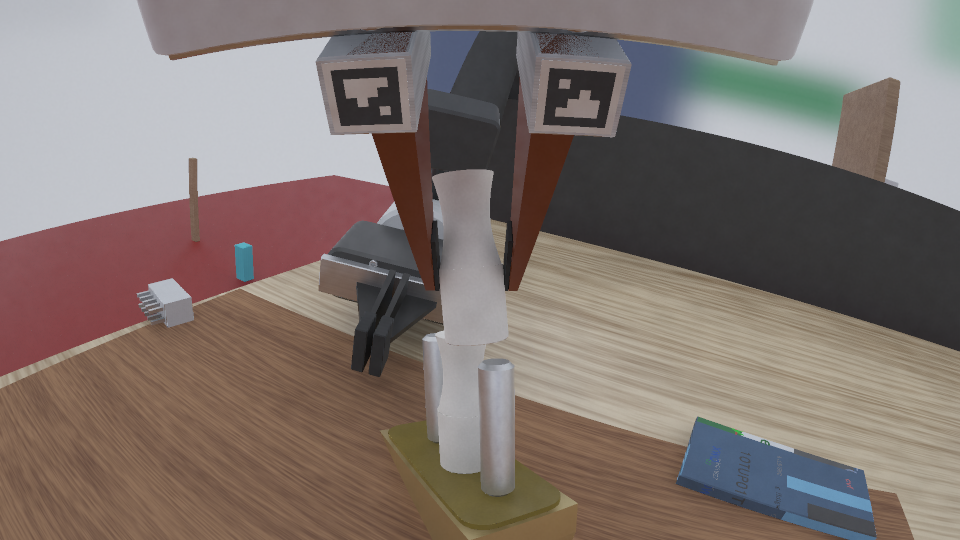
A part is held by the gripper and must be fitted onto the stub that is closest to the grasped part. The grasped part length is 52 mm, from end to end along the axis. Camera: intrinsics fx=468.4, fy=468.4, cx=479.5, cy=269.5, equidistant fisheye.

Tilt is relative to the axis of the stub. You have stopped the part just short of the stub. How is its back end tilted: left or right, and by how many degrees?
Left, 3.6°
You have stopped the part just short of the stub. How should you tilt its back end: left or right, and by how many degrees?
Right, 3.6°
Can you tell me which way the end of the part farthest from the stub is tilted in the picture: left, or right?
Left
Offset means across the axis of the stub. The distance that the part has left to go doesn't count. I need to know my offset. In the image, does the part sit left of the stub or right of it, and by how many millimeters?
Left of it, 5.9 mm
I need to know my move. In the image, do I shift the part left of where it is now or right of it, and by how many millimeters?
Right of it, 5.9 mm
